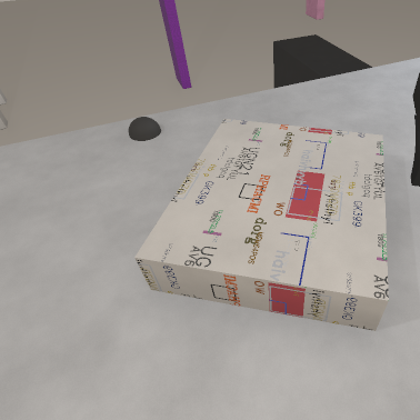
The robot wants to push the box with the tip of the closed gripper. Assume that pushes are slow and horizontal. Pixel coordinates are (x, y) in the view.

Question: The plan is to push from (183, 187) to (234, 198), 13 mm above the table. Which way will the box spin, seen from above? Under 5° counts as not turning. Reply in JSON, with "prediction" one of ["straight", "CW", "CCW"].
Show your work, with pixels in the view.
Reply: In the view, it goes mostly right.
The center of mass is at (283, 201). Projected to the push's height, it's at (283, 208).
The push's line passes through the center of mass.
Pushing right, through the center of mass, slides it with almost no turn.
Answer: {"prediction": "straight"}
